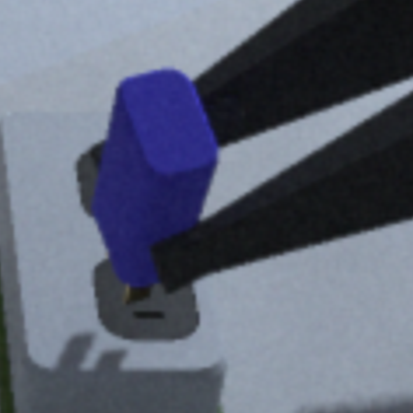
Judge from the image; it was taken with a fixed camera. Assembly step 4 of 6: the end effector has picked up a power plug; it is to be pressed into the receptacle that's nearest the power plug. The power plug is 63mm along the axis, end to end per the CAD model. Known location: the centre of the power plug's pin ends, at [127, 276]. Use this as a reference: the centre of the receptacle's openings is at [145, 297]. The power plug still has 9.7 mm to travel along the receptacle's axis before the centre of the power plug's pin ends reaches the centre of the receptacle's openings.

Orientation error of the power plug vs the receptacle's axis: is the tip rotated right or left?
Left
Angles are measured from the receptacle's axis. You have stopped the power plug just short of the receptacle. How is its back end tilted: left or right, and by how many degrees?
Right, 4.5°
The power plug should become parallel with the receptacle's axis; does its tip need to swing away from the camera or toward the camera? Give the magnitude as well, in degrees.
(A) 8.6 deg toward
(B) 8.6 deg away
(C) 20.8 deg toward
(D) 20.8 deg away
C
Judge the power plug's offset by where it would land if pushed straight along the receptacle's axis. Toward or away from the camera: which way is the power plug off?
Toward the camera
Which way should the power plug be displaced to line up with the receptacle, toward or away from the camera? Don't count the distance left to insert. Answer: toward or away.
away
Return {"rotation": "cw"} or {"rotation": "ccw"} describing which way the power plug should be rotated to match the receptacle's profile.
{"rotation": "cw"}
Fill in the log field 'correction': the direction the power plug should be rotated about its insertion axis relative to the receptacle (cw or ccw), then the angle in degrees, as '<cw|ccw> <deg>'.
cw 15.8
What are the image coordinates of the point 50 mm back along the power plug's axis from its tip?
[158, 157]
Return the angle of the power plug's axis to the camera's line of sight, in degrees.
30.4 deg
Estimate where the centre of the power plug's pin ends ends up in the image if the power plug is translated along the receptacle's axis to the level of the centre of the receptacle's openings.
[123, 308]
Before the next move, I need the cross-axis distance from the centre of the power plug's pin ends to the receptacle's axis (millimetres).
7.1 mm
